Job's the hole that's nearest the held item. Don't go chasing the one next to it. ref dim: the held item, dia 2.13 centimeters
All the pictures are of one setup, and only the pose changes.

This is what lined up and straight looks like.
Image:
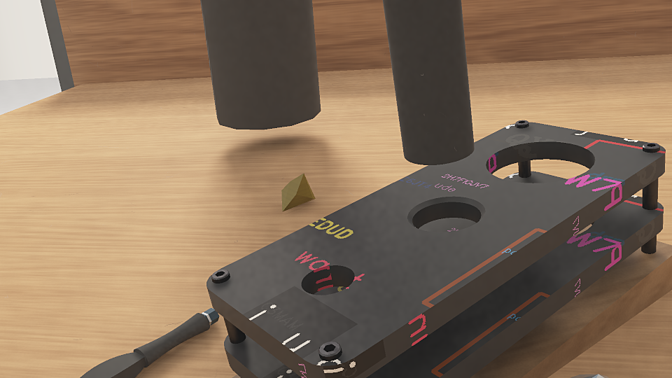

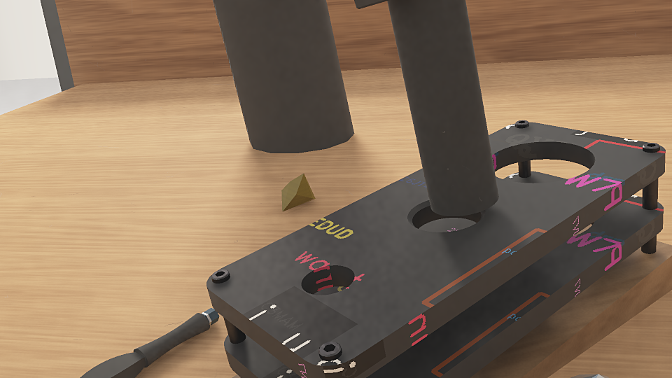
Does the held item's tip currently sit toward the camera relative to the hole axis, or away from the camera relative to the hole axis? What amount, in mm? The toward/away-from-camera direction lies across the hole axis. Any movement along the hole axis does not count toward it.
away, 0.9 mm
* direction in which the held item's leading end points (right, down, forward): [0.24, 0.91, 0.35]

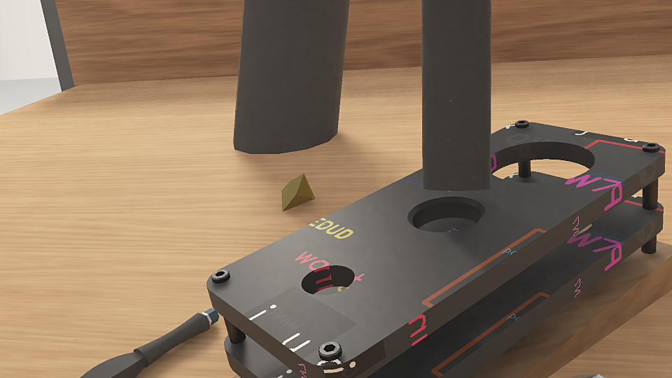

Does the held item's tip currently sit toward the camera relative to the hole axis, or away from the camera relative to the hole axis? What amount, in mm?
away, 3.8 mm
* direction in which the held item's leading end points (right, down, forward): [0.02, 1.00, 0.08]

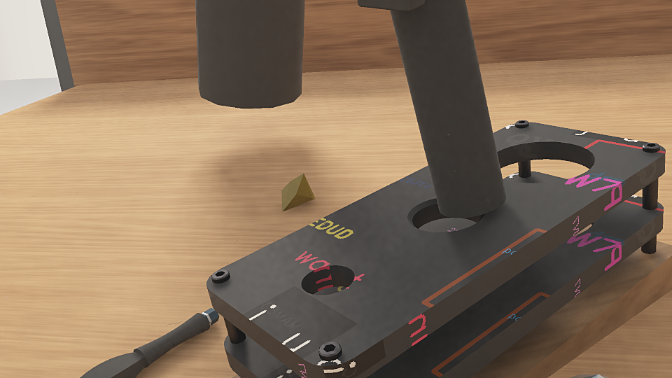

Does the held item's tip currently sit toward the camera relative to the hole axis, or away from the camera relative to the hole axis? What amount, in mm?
away, 2.8 mm
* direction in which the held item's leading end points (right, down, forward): [0.27, 0.90, 0.33]

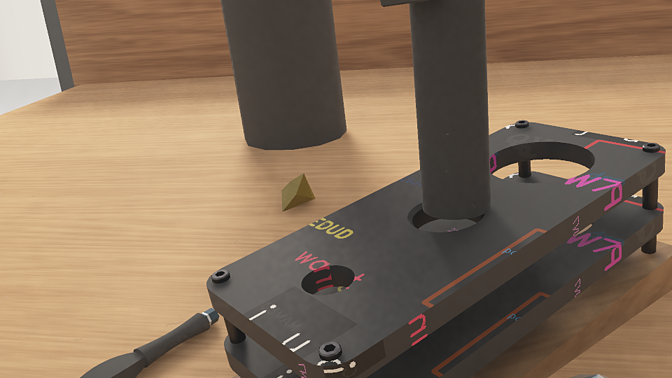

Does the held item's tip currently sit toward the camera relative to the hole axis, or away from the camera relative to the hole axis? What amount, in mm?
away, 1.5 mm
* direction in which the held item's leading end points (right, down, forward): [0.11, 0.93, 0.34]

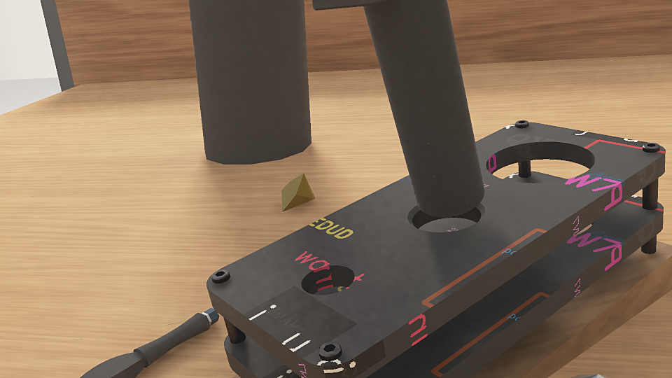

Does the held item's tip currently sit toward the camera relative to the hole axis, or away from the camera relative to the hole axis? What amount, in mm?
away, 0.3 mm
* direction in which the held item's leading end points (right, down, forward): [0.28, 0.79, 0.55]

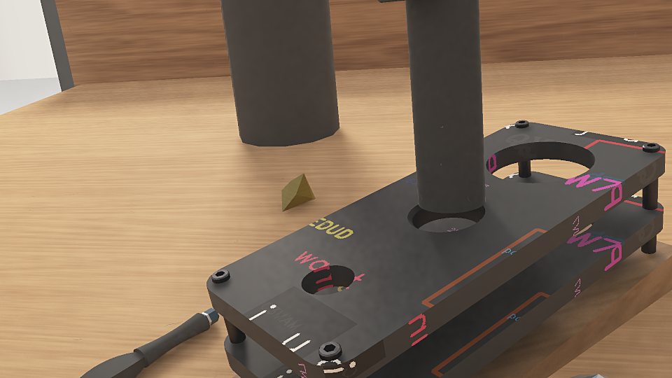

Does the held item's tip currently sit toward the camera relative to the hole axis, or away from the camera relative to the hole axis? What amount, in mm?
away, 4.4 mm
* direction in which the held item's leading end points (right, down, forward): [0.10, 0.95, 0.29]

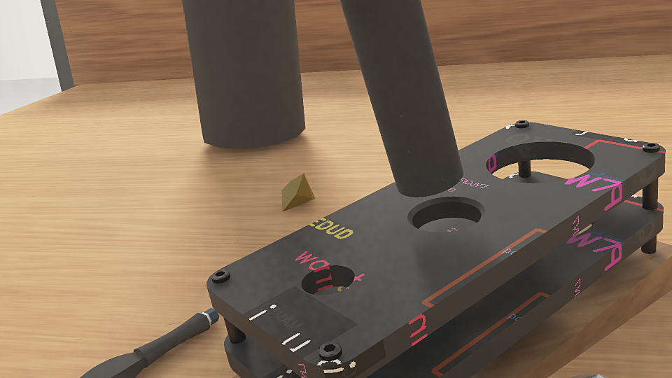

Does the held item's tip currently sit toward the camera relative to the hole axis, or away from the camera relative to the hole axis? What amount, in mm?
away, 2.1 mm
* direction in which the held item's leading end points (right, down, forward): [0.30, 0.85, 0.43]
